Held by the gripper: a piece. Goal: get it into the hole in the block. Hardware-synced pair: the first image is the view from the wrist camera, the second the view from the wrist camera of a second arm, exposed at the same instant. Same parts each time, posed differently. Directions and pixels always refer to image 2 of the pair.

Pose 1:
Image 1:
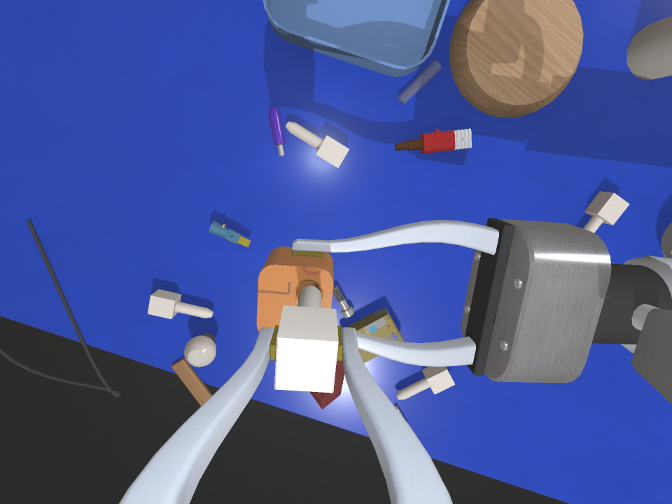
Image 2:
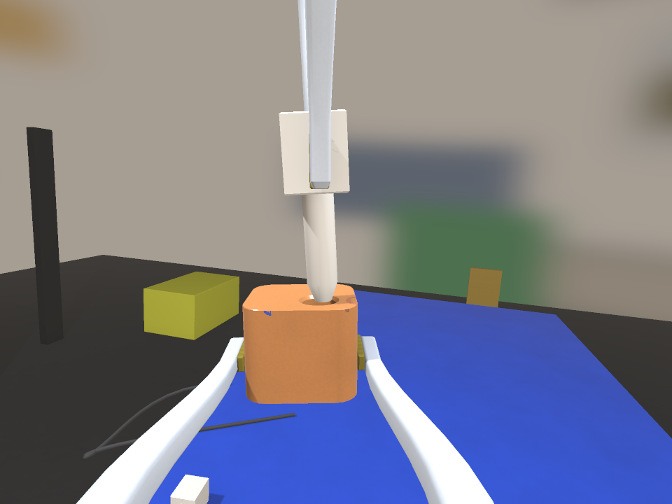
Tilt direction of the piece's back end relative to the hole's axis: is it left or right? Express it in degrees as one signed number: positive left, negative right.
2.5
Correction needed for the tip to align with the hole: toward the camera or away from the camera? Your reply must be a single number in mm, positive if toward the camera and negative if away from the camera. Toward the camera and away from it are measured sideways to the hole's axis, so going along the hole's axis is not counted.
-1
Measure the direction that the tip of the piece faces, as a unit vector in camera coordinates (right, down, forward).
[0.05, 0.98, 0.18]

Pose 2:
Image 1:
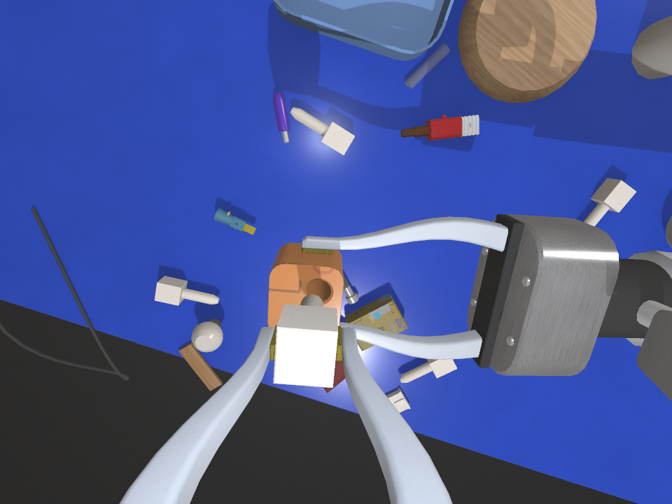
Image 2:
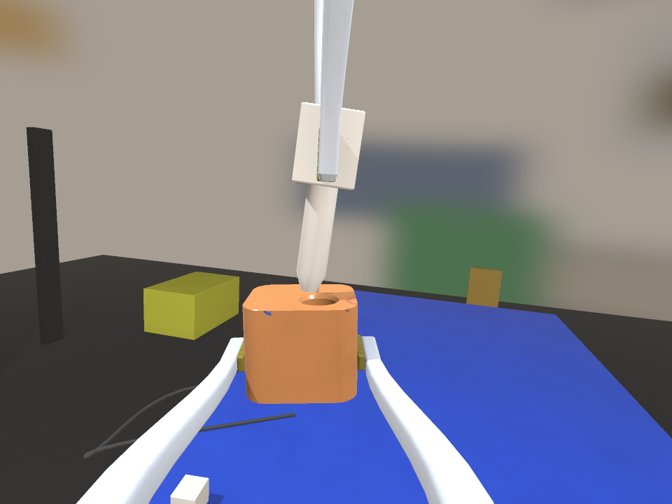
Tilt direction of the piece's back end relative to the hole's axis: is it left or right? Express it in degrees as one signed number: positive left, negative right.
-8.3
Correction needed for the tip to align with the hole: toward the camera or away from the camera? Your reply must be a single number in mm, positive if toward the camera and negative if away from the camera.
3
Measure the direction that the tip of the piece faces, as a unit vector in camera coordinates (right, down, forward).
[-0.14, 0.98, 0.14]

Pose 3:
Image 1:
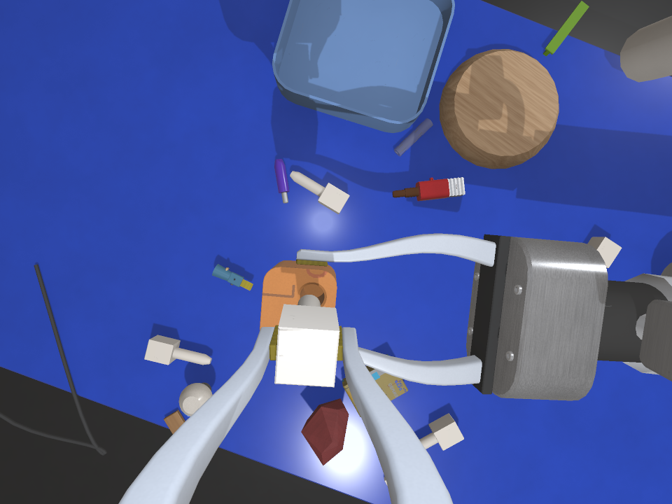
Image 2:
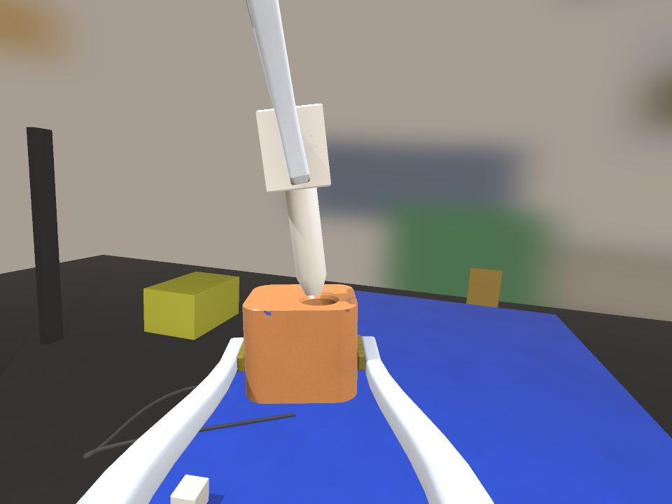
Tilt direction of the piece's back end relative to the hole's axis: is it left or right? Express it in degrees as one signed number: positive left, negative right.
6.1
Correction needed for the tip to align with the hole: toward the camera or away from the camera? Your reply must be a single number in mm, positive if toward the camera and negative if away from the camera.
1
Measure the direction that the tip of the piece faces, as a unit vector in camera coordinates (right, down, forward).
[0.11, 0.97, 0.20]

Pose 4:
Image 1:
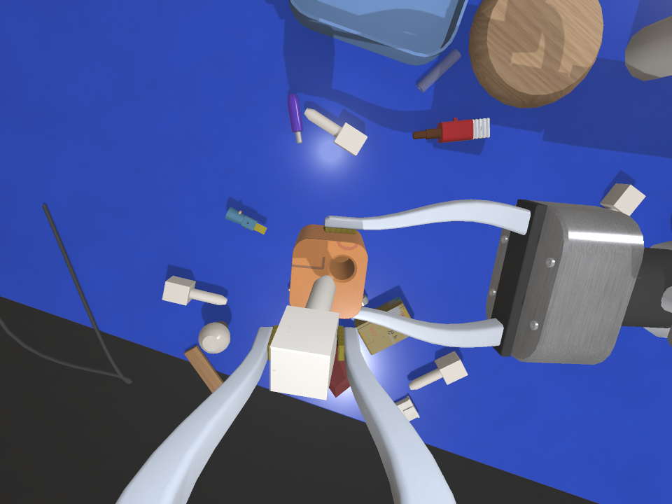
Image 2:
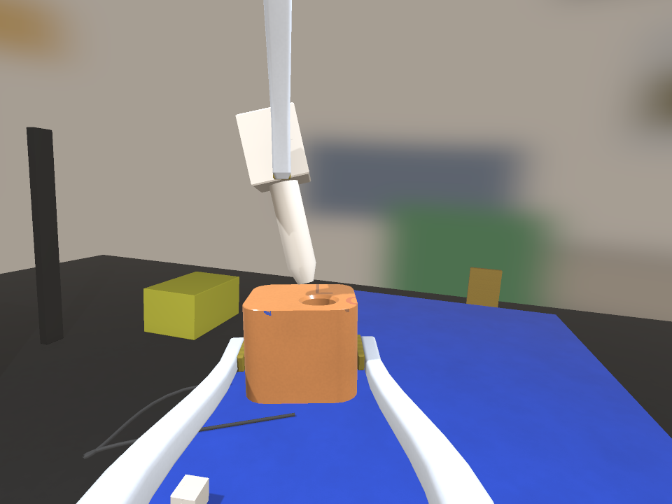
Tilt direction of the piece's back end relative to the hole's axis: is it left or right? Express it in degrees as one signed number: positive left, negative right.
11.9
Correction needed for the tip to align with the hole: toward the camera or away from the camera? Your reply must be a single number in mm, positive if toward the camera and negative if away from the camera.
7
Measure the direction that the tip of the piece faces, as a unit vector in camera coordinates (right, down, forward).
[0.22, 0.98, 0.03]

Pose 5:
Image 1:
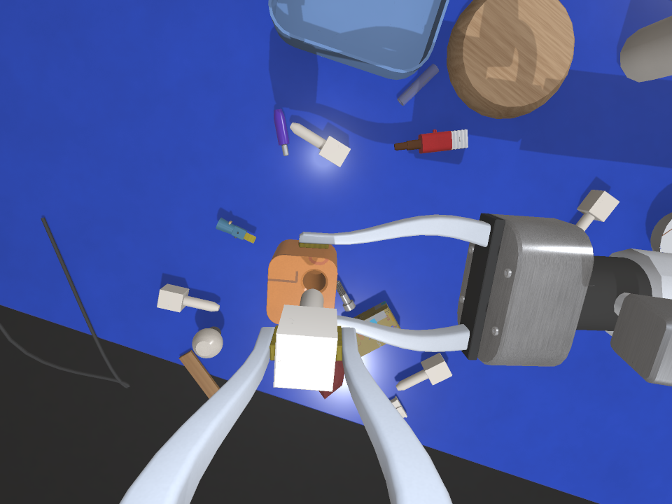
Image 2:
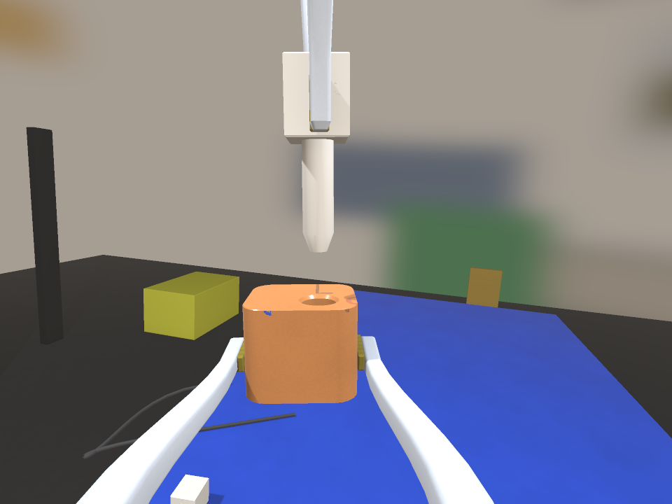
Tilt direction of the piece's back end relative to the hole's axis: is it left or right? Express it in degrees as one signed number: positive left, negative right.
0.0
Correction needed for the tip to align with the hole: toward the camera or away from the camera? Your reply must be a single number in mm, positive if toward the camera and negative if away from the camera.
0
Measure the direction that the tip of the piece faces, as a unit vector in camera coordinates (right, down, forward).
[0.00, 0.99, 0.15]

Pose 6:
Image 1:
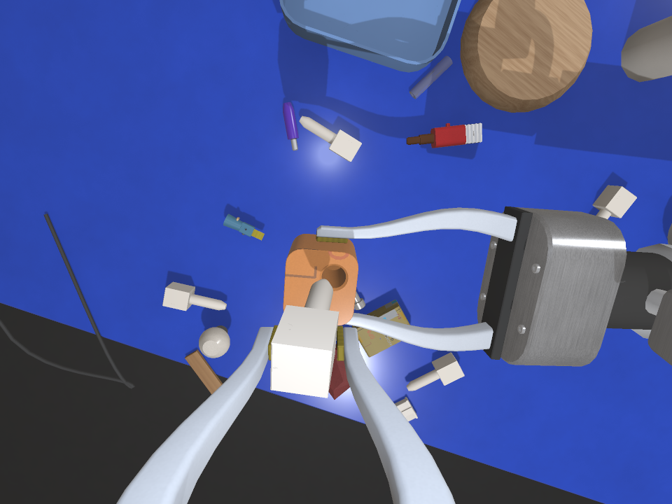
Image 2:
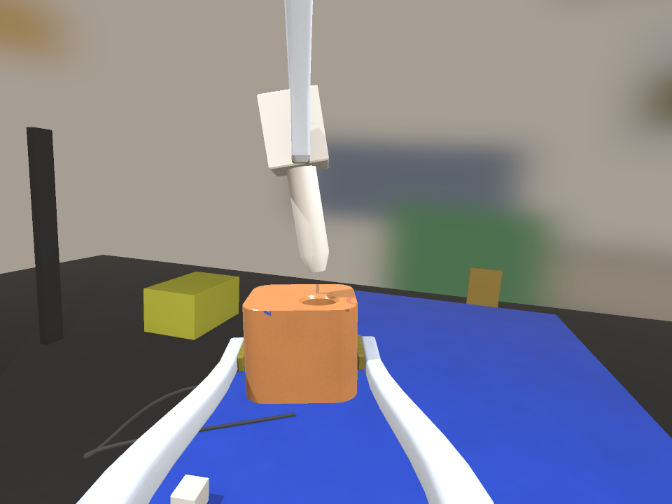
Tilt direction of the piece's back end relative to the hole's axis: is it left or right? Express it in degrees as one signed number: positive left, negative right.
8.5
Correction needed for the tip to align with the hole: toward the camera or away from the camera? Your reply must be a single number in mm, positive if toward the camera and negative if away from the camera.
5
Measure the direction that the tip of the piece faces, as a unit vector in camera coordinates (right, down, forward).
[0.16, 0.99, 0.05]
